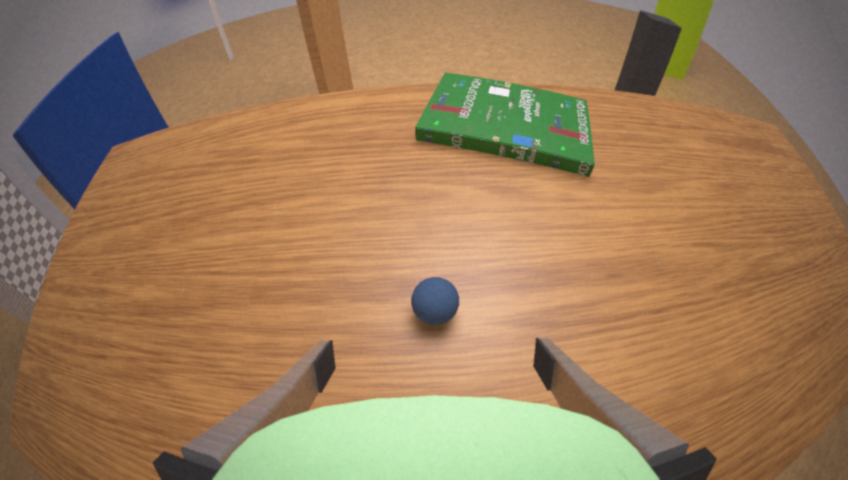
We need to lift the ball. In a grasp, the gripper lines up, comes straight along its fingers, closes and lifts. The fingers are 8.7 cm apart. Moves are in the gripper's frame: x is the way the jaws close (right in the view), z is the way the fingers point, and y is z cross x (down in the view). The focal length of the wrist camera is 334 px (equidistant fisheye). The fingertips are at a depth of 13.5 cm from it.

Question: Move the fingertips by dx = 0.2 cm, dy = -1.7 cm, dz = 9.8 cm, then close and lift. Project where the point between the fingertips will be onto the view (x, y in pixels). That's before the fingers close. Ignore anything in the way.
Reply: (436, 270)

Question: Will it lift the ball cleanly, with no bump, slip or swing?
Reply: No

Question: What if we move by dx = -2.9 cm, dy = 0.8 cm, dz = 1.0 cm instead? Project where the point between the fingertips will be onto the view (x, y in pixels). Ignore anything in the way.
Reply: (371, 361)

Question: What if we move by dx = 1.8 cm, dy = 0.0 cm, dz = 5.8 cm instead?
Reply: (464, 312)

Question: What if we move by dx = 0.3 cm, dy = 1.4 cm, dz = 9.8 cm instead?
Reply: (438, 313)

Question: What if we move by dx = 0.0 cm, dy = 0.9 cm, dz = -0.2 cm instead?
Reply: (434, 376)
